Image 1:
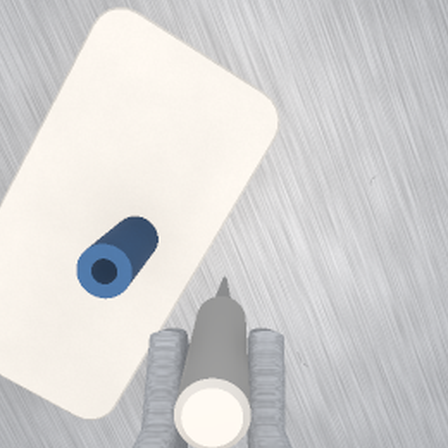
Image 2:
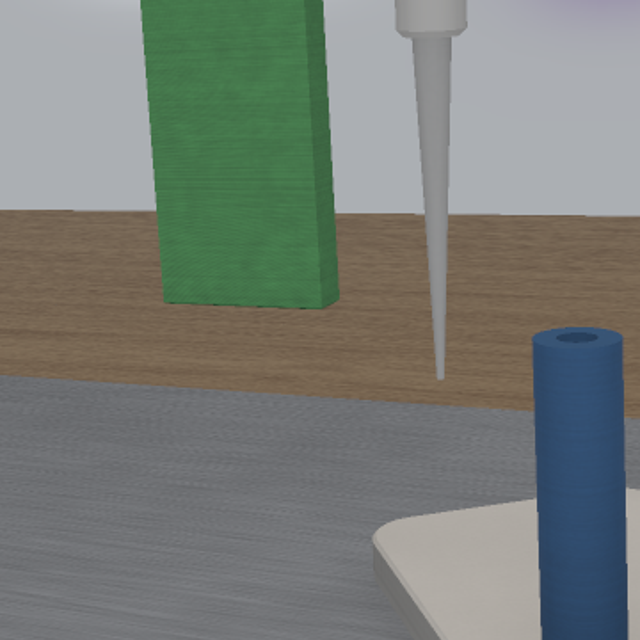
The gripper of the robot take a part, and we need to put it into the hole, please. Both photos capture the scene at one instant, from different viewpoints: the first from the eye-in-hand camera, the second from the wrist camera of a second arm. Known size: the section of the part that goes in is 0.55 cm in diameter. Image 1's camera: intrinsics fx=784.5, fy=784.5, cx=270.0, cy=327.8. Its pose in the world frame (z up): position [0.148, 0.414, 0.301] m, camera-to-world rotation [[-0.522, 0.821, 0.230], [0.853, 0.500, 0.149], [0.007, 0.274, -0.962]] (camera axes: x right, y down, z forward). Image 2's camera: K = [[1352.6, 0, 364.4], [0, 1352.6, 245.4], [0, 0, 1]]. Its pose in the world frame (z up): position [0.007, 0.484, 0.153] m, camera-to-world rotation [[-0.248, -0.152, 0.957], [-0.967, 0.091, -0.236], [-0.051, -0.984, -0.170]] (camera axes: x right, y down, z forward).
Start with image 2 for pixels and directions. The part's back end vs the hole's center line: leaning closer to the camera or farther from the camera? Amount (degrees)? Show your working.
If it were straight, the part would be seen about 74° from end-on
It's seen about 71° from end-on
Its back end leans 74 - 71 = 3° closer to the camera, so its tip points farther from the camera
=> closer, 3°

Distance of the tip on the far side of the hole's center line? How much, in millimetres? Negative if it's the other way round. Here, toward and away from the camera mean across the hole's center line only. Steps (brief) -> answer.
Image 2: tip at (440, 378), hole at (577, 337)
Image 1: tip at (224, 278), hole at (104, 271)
Let g be the gap along the axis, d the offset away from image 2's camera, and s the offset to the right in image 2
s ≈ -21.1 mm
In image 2 it looks -5.7 mm out along the axis: 0.97 g + 0.24 d + 0.01 s = -5.7
In image 1 it looks -19.8 mm out along the axis: 0.28 g + 0.95 d - 0.11 s = -19.8
Solving: g = 0.1 mm, d = -23.3 mm
=> -23.3

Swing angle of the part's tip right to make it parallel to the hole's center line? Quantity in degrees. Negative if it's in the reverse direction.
+1
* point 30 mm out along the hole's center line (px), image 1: (77, 299)
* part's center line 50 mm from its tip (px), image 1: (221, 319)
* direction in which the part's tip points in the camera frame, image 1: [-0.04, -0.22, 0.97]
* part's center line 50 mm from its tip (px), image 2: (431, 33)
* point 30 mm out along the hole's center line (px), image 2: (572, 152)
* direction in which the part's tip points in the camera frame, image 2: [0.04, 0.97, 0.23]
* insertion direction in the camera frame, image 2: [0.05, 0.98, 0.17]
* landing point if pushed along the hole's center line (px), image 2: (440, 379)
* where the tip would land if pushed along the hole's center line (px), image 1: (224, 278)

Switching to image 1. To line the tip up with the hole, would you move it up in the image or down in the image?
up
